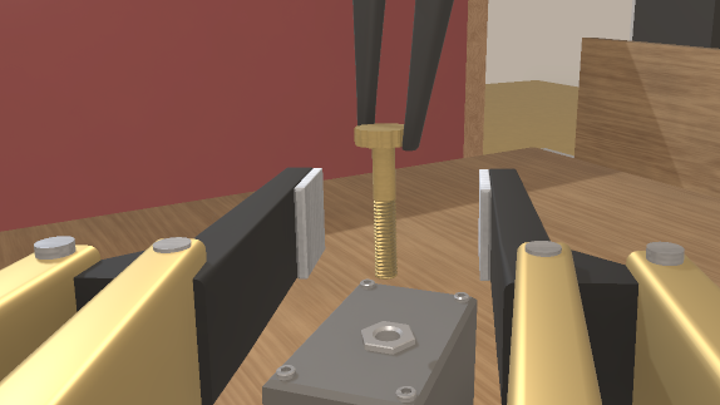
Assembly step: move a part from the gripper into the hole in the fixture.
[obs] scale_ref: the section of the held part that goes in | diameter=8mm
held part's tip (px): (386, 275)
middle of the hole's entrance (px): (387, 333)
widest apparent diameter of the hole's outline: 25 px
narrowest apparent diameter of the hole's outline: 12 px
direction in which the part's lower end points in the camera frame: [0.01, 0.99, 0.15]
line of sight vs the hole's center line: 62°
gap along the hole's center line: 22.0 mm
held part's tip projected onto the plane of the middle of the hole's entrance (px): (385, 333)
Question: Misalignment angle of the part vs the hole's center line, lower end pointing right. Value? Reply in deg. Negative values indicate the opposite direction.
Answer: 2
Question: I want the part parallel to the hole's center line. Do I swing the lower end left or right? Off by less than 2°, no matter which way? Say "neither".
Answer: neither
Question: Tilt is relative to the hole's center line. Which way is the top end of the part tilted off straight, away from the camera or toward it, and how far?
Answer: Away from the camera, 3 degrees
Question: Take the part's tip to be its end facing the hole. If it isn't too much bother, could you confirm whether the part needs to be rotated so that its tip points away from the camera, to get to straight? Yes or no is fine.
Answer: Yes
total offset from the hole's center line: 0.7 mm
